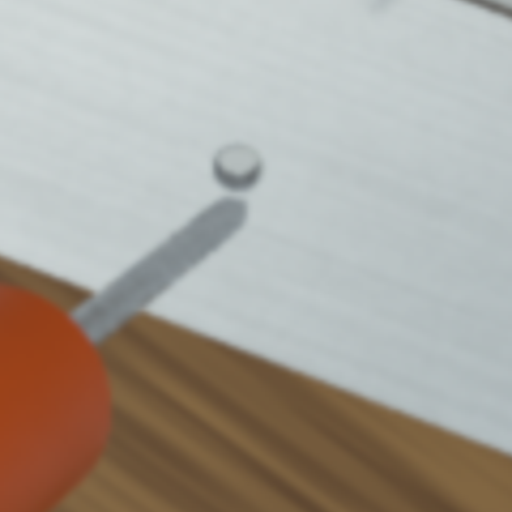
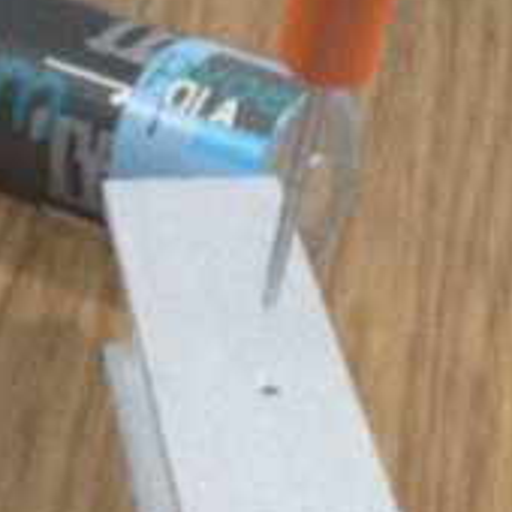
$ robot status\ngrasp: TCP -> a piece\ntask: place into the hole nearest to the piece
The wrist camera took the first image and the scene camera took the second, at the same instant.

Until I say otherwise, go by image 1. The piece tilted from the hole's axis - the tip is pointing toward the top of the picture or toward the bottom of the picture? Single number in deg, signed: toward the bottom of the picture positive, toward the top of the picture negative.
1

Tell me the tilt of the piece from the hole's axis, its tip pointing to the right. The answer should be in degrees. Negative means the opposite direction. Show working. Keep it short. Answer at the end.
Tip at (244, 202)
30 mm back along its center line: (67, 342)
If it were straight, that would be at (241, 368)
The difference has a component of 174.9 px to the left
At about 21.0 px/mm, that's 174.9 / 21.0 = 8.3 mm
Its rear end leans asin(8.3 / 30) = 16° that way, so its tip points to the right
Final answer: 16

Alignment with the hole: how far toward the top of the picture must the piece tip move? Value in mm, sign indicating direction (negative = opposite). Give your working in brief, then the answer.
Tip at (244, 202), hole at (237, 168)
Gap along the axis ≈ 10.3 mm
Pushed straight in, it lands at (245, 155)
Its miss has a component of 13.2 px toward the top of the picture
Scale that way ≈ 16.53 px/mm
Offset = 13.2 / 16.53 = 0.8 mm
Final answer: -0.8
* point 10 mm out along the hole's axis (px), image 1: (236, 214)
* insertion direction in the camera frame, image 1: [0.18, -0.24, 0.96]
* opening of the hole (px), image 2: (269, 388)
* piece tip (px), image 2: (265, 315)
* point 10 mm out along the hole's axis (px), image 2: (273, 317)
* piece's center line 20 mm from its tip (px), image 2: (294, 191)
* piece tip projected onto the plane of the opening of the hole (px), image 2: (262, 388)
